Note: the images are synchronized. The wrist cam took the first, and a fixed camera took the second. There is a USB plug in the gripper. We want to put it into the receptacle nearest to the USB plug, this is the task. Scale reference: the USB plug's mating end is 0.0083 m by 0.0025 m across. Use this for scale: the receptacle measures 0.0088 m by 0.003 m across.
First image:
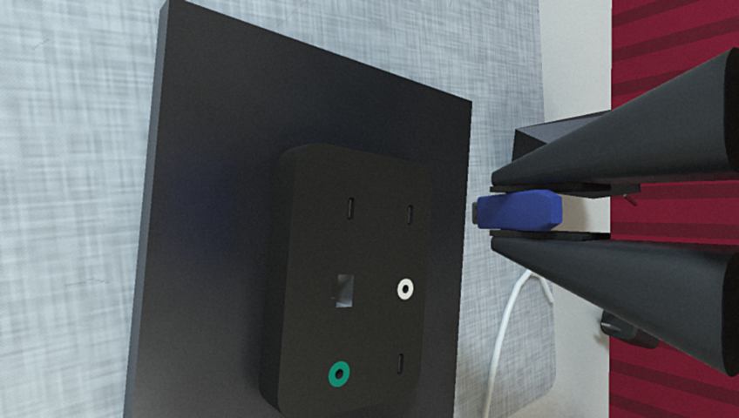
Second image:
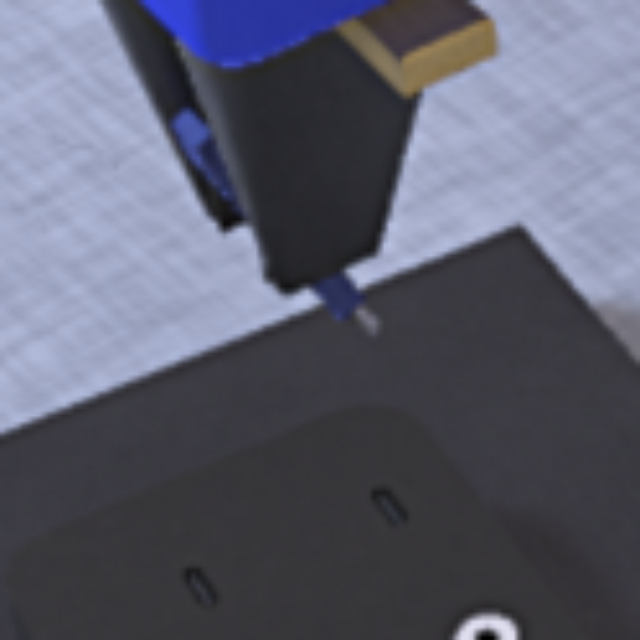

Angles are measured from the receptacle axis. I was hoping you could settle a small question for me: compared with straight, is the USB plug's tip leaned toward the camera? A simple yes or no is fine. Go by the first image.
No
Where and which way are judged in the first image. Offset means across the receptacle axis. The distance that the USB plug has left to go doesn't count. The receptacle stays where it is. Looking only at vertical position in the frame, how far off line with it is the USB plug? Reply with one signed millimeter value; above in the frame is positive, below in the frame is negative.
+1 mm
